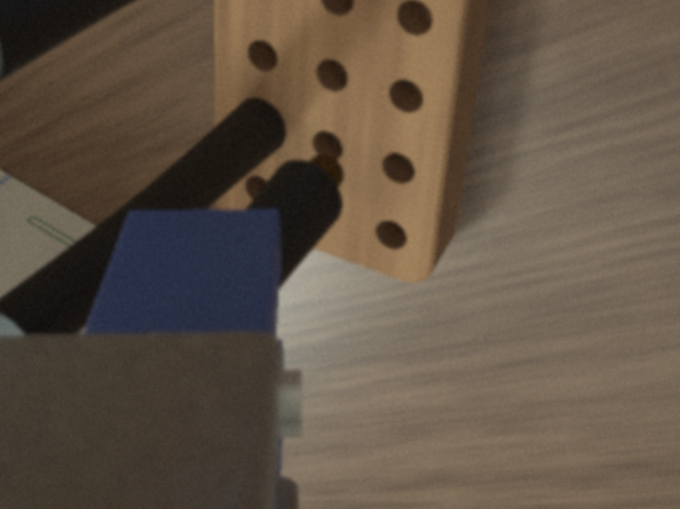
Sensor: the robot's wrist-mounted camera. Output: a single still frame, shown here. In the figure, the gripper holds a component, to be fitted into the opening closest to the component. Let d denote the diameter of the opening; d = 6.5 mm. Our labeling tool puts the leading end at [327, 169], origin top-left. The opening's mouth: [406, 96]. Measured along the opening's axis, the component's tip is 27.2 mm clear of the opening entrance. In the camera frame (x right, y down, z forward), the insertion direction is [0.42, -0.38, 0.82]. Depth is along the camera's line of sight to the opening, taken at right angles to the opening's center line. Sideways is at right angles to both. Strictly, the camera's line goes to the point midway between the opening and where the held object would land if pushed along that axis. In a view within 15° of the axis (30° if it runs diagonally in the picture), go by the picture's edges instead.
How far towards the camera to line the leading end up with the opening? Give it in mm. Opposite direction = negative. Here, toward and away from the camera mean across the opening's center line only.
1.1
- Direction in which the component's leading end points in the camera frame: [0.42, -0.45, 0.79]
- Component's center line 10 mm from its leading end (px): [295, 208]
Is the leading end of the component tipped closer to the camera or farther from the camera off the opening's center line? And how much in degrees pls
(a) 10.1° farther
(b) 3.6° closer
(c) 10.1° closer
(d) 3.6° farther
b
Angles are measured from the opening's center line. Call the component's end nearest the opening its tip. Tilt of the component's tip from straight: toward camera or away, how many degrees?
Toward, 3.6°
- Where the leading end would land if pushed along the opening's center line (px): [396, 94]
